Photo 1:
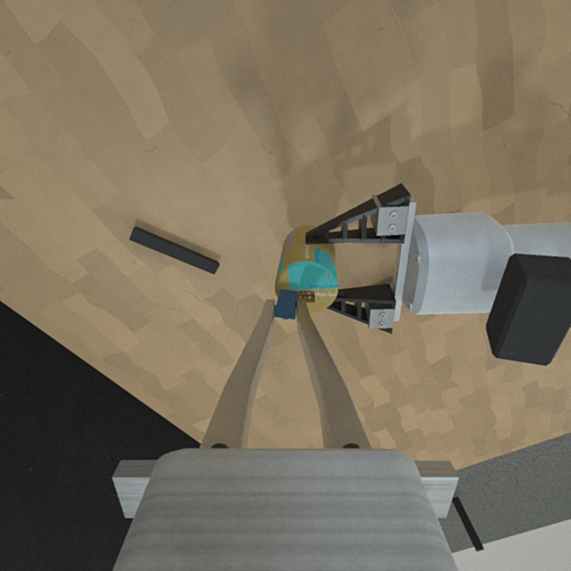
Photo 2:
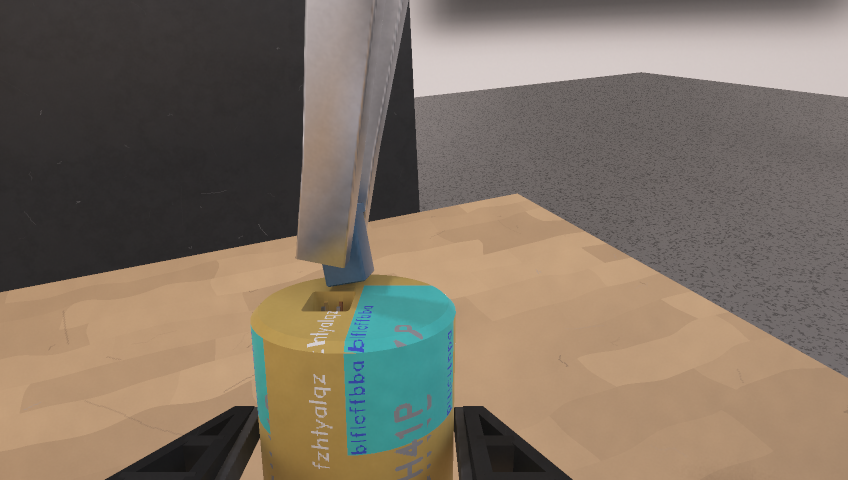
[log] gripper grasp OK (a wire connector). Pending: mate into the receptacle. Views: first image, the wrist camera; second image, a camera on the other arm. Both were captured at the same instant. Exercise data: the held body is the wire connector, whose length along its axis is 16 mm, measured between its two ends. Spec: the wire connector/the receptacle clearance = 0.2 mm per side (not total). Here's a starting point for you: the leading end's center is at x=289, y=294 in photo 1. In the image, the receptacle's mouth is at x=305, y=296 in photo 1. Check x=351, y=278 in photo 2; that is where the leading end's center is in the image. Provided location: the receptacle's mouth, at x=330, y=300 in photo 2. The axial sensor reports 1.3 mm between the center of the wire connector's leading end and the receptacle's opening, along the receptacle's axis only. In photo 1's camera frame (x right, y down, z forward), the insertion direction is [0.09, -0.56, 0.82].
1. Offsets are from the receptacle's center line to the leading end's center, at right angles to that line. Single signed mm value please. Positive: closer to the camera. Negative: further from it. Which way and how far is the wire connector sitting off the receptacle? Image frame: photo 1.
1.5

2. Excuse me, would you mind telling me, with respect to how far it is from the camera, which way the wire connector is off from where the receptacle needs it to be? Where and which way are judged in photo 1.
Too near the camera
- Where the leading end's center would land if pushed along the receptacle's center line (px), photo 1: x=289, y=293
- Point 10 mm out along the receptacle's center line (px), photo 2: x=327, y=251
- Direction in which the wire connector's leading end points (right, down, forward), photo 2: [0.18, 0.98, 0.12]
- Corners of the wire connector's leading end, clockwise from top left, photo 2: x=325, y=287, x=338, y=276, x=375, y=270, x=365, y=281

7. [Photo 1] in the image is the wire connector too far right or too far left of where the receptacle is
too far left

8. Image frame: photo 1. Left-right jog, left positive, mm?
-10.3 mm

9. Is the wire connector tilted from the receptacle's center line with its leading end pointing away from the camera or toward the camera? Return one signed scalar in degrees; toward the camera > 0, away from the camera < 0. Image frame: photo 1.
11

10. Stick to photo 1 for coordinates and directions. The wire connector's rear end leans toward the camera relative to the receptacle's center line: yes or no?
No
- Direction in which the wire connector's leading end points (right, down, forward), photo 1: [0.18, -0.70, 0.69]

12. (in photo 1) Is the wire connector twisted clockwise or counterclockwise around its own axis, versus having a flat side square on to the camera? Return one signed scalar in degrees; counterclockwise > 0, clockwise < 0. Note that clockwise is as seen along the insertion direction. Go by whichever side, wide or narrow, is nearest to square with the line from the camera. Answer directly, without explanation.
11

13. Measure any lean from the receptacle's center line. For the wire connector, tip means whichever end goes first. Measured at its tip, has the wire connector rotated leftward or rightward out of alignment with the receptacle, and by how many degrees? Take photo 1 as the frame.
Rightward, 5°

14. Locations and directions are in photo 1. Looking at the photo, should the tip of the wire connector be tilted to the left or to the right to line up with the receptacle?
To the left.
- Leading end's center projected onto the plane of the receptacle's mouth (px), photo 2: x=351, y=284
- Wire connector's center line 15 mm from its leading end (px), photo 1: x=284, y=312
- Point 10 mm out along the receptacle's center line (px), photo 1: x=304, y=306
